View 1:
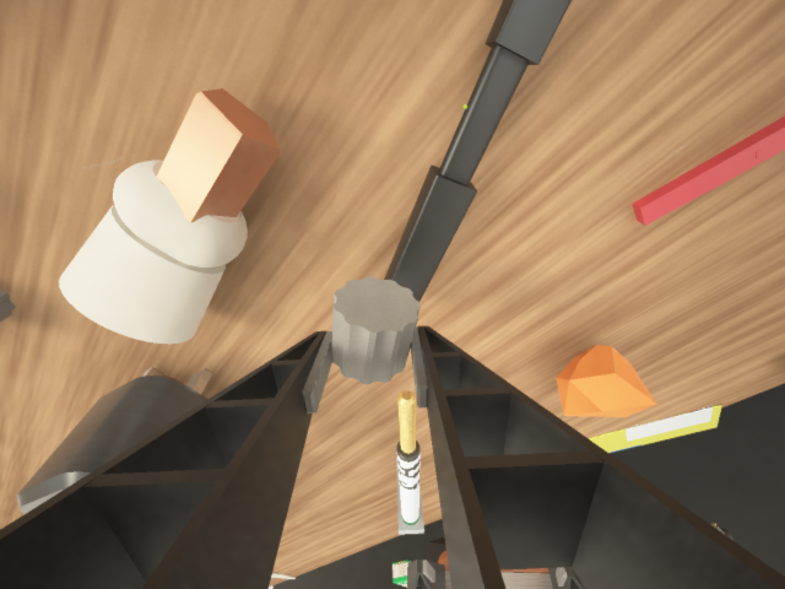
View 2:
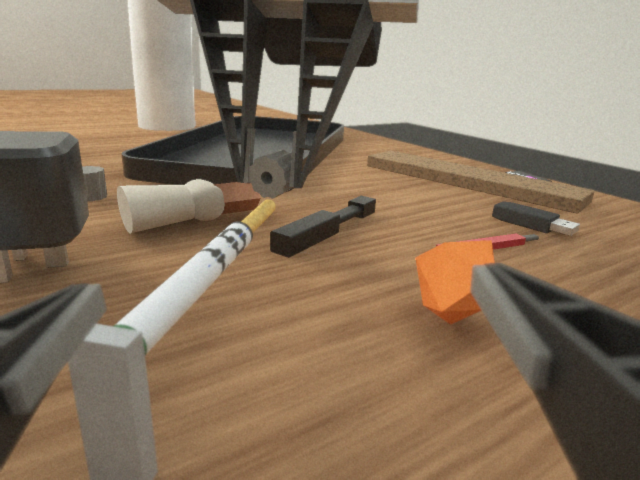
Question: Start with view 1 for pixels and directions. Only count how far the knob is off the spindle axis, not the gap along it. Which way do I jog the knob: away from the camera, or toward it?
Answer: away

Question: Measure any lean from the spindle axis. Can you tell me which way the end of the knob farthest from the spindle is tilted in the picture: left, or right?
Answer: Right

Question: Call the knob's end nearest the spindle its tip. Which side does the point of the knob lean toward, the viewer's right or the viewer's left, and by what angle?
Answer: The viewer's left, 11°

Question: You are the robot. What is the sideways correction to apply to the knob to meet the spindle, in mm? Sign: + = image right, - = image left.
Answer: +9.7 mm

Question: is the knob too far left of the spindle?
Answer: yes

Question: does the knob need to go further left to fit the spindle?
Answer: no
